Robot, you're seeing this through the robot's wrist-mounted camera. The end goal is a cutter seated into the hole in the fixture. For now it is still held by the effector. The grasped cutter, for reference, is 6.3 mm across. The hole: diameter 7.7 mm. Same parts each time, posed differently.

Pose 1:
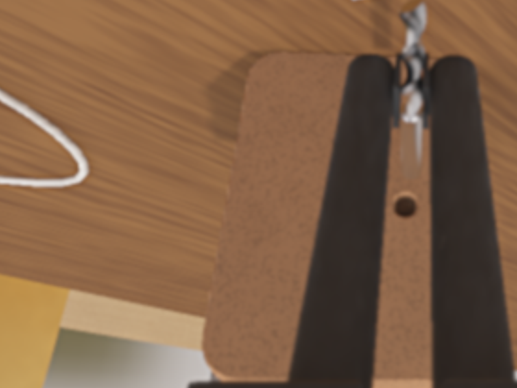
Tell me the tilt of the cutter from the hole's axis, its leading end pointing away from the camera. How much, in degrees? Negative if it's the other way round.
-4

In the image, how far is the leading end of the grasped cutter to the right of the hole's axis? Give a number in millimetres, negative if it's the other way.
0
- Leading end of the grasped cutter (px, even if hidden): [411, 170]
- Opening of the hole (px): [405, 205]

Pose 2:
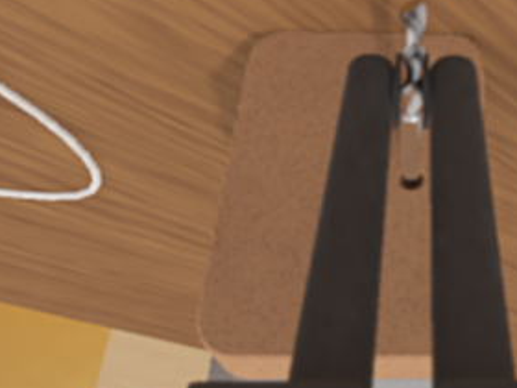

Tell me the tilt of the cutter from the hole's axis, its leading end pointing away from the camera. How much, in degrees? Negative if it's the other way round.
0

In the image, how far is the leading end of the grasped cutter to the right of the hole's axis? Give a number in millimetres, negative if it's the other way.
0
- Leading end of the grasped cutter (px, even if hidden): [411, 170]
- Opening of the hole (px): [411, 177]
